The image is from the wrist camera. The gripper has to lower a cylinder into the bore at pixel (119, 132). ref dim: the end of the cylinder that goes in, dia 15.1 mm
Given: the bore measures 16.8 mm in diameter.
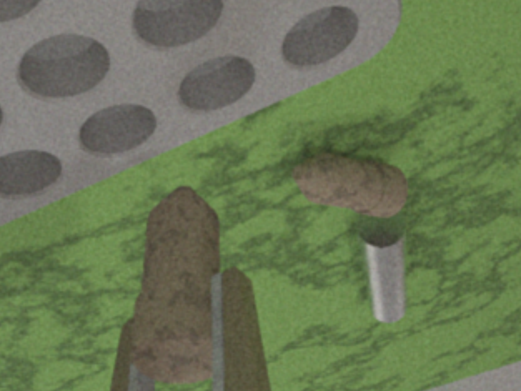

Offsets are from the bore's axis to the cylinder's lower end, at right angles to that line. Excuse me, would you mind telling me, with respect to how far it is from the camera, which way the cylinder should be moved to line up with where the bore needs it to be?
Nearer the camera
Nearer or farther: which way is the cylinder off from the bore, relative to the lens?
Farther
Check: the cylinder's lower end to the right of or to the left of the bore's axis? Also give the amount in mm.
10 mm right
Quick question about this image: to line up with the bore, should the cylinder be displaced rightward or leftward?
It should be displaced leftward.
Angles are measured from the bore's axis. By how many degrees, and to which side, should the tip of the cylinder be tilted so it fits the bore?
14° to the left
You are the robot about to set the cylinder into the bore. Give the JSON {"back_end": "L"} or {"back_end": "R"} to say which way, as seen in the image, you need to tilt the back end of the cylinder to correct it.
{"back_end": "R"}
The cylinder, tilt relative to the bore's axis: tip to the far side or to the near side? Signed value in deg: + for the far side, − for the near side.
15
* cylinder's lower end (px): (184, 191)
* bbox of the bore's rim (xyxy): [80, 106, 157, 156]
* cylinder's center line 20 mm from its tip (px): (181, 263)
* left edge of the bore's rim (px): (81, 143)
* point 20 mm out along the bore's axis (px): (140, 209)
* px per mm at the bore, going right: 4.7
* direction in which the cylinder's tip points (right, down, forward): [0.00, -0.68, 0.74]
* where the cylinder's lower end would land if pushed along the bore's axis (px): (170, 147)
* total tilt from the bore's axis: 21°
